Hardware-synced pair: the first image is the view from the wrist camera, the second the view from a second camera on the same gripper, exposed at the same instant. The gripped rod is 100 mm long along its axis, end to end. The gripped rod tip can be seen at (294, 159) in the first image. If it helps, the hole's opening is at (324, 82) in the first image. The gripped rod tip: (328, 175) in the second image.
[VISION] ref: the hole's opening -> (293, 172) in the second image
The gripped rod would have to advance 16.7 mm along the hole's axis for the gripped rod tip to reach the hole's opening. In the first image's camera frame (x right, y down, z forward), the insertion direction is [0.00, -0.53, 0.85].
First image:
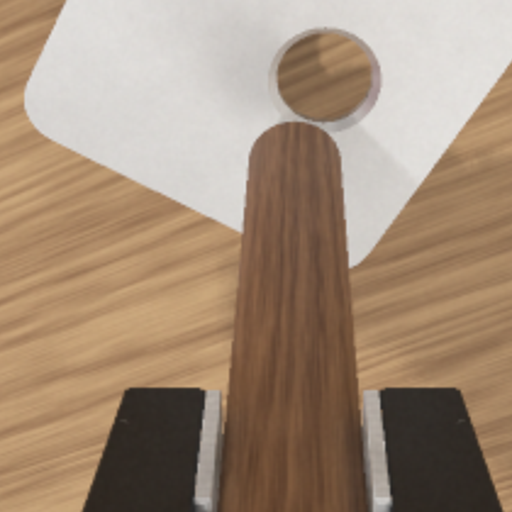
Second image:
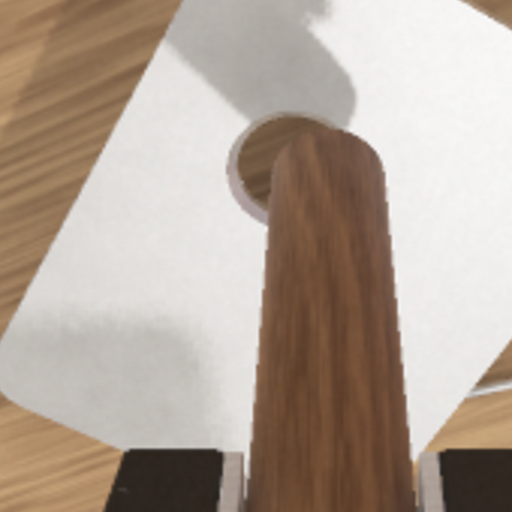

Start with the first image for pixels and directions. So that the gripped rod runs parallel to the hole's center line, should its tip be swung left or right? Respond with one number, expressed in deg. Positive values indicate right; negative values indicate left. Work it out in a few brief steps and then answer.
Tip at (294, 159)
50 mm back along its center line: (293, 324)
If it were straight, that would be at (295, 324)
The difference has a component of 1.9 px left
At about 7.15 px/mm, that's 1.9 / 7.15 = 0.3 mm
Its tail end leans asin(0.3 / 50) = 0° that way
So: 0
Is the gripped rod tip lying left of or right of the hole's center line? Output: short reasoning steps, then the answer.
Tip at (294, 159), hole at (324, 82)
Gap along the axis ≈ 16.7 mm
Pushed straight in, it lands at (294, 119)
Its miss has a component of 31.2 px left
Scale that way ≈ 5.16 px/mm
Offset = 31.2 / 5.16 = 6.0 mm
So: left
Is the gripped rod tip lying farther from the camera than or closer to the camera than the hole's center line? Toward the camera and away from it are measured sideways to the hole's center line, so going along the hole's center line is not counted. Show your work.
The first image: tip at (294, 159), hole at (324, 82)
The second image: tip at (328, 175), hole at (293, 172)
Let g be the gap along the axis, d the offset away from the first image's camera, and s the offset to the right in the first image
s ≈ -6.0 mm
In the first image it looks 13.4 mm out along the axis: 0.39 g + 0.92 d + 0.04 s = 13.4
In the second image it looks 0.1 mm out along the axis: 0.45 g - 0.89 d + 0.1 s = 0.1
Solving: g = 16.8 mm, d = 7.7 mm
So: farther
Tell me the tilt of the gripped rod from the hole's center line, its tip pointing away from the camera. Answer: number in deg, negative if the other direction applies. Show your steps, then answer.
Tip at (294, 159)
50 mm back along its center line: (293, 324)
If it were straight, that would be at (295, 324)
The difference has a component of 0.1 px closer to the camera
At about 5.75 px/mm, that's 0.1 / 5.75 = 0.0 mm
Its tail end leans asin(0.0 / 50) = 0° that way
So: 0
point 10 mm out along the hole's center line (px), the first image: (326, 103)
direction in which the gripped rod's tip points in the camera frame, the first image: [0.01, -0.53, 0.85]
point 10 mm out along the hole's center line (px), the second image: (291, 201)
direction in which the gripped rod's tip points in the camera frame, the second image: [-0.01, -0.52, 0.86]
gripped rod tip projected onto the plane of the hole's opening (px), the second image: (328, 128)
